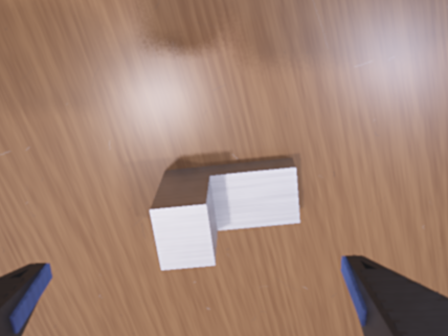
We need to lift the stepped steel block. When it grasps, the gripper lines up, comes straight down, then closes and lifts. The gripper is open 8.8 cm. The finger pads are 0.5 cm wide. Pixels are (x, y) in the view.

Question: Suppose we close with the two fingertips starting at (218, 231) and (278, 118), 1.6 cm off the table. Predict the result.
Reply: A finger hits the stepped steel block on the way in.
